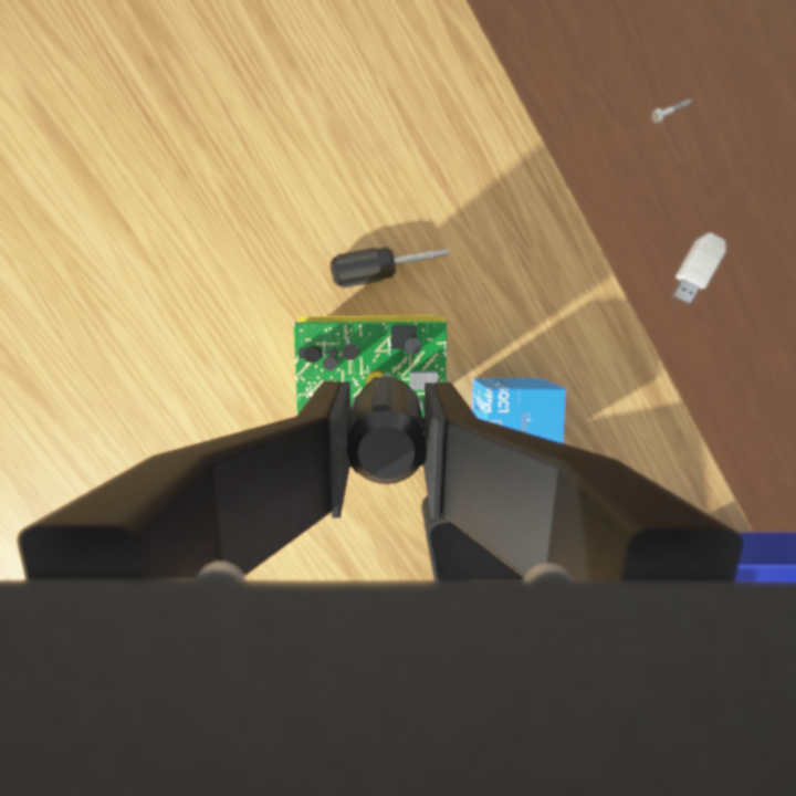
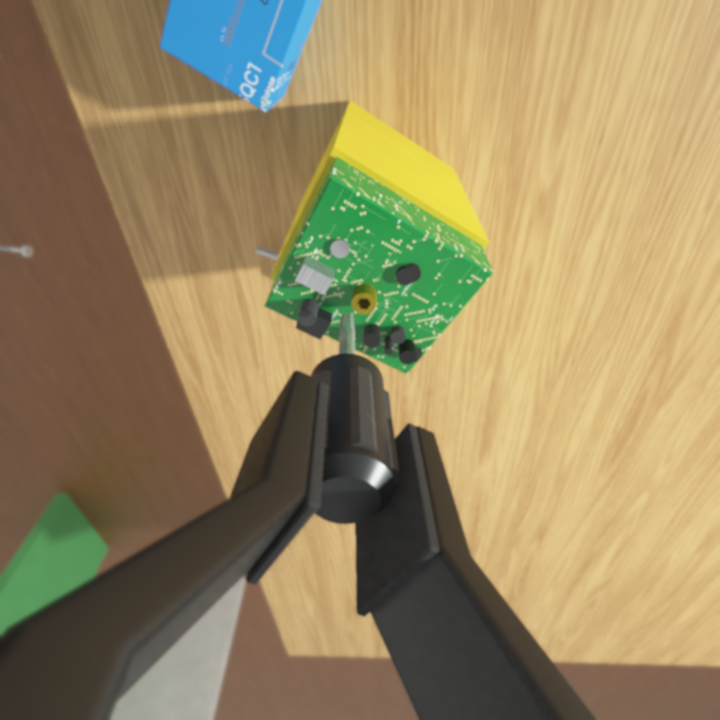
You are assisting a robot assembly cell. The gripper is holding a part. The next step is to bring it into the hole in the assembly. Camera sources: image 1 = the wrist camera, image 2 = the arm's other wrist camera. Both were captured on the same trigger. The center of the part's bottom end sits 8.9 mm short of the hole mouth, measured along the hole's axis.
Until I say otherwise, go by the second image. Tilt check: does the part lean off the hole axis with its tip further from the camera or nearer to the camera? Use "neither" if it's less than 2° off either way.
further

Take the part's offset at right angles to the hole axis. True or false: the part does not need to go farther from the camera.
True

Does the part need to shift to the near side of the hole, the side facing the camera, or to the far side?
near

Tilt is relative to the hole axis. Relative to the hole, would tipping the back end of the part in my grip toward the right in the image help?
No

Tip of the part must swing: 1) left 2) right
2

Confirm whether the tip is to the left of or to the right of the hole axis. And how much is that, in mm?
left, 5.4 mm
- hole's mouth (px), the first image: [376, 382]
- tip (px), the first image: [387, 377]
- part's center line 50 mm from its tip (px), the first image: [386, 418]
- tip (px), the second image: [347, 318]
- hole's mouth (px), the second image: [363, 303]
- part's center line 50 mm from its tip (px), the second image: [346, 414]
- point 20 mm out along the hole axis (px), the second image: [362, 336]
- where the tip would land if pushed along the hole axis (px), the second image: [348, 304]
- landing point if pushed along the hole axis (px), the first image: [387, 374]

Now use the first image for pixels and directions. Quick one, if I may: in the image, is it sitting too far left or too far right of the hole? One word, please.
right

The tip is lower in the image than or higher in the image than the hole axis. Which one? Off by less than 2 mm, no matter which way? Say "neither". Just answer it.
higher
